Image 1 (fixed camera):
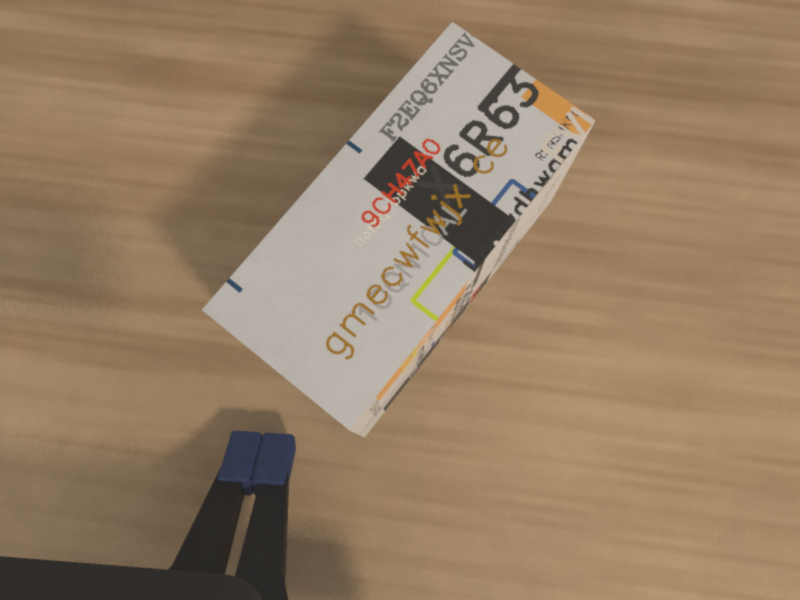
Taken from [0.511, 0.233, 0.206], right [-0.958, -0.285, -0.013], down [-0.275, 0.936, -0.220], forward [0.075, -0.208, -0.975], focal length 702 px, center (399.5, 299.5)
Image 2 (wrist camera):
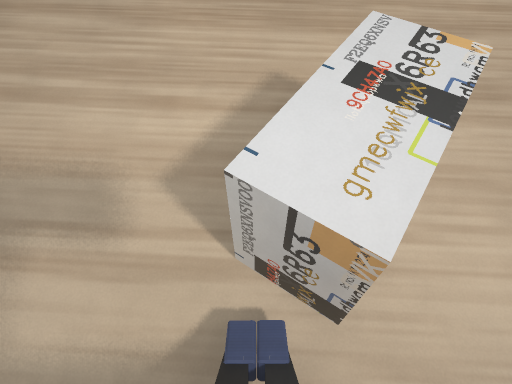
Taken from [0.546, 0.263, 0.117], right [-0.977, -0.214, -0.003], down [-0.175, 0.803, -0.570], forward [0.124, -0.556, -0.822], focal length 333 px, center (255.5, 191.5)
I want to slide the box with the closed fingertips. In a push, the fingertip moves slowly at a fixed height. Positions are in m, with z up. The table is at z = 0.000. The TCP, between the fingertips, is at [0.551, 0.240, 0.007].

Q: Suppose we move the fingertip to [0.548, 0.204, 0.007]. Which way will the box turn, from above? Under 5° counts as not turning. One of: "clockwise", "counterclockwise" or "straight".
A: clockwise
